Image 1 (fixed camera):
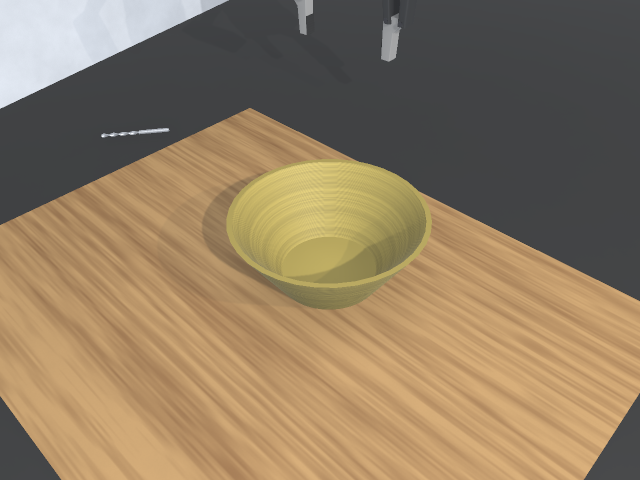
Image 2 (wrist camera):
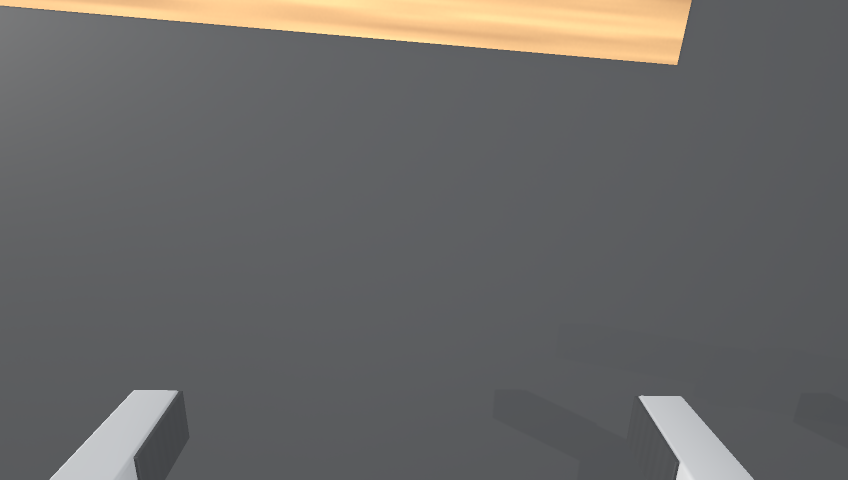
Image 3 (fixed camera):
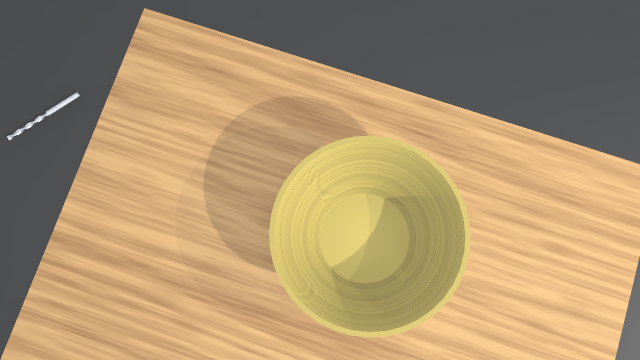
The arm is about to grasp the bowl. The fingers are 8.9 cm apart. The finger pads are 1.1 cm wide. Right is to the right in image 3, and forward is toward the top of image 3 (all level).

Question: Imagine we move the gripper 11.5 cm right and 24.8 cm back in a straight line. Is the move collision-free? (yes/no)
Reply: yes
